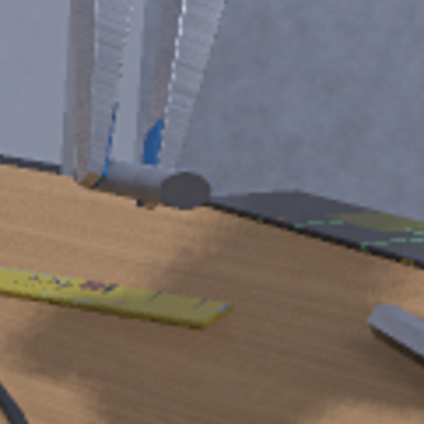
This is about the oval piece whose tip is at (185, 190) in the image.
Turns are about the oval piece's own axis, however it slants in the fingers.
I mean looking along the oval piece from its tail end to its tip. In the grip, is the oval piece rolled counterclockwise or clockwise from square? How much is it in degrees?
17° clockwise
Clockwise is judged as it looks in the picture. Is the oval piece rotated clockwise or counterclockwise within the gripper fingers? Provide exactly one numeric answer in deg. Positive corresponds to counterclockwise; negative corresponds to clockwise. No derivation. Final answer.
+17
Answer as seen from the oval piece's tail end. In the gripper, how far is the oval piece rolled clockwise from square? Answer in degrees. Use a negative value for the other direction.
+17
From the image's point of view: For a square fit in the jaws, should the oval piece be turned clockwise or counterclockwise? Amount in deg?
17° clockwise
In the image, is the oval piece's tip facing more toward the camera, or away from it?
Toward
